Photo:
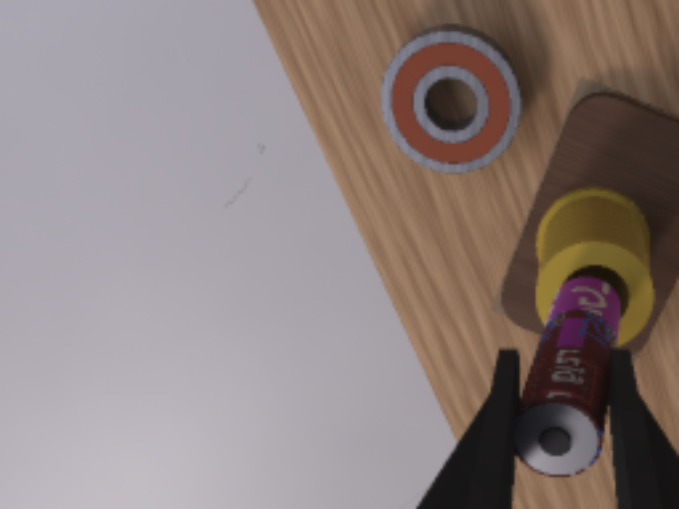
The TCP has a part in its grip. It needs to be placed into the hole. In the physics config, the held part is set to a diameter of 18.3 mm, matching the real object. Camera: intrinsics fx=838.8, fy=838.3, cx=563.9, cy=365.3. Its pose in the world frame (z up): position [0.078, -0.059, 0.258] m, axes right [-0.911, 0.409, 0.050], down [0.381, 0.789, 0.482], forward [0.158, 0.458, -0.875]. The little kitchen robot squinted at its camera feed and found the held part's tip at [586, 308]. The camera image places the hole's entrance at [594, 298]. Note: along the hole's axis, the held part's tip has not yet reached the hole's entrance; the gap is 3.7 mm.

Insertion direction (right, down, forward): [0.02, -0.46, 0.89]
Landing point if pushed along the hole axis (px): [586, 303]

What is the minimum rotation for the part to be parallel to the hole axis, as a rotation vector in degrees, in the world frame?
[-2, -5, 0]

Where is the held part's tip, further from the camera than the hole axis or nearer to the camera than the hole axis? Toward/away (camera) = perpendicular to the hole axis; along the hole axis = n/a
Further

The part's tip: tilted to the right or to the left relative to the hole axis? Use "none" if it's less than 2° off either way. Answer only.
Right

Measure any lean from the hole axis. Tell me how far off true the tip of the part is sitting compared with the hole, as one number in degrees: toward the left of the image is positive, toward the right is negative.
-5.3°

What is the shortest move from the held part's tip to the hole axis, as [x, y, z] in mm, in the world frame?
[-2.5, -0.6, 0.1]

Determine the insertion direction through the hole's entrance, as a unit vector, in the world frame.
[-0.06, 0.06, -1.00]
